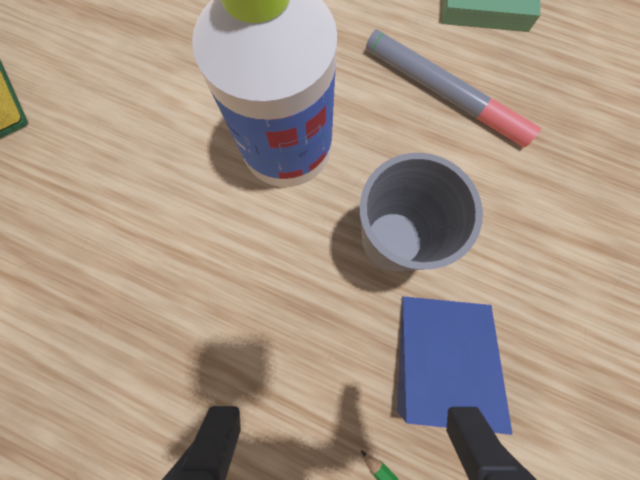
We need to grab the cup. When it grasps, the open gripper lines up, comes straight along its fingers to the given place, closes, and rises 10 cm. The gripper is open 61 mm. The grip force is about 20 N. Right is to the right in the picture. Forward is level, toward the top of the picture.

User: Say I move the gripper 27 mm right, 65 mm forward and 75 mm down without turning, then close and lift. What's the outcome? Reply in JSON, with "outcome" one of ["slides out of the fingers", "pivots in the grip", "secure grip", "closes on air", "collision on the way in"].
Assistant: {"outcome": "collision on the way in"}

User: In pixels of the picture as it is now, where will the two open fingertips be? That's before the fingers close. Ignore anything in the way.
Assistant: [327, 252] and [439, 251]

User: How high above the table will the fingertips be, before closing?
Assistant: 49 mm
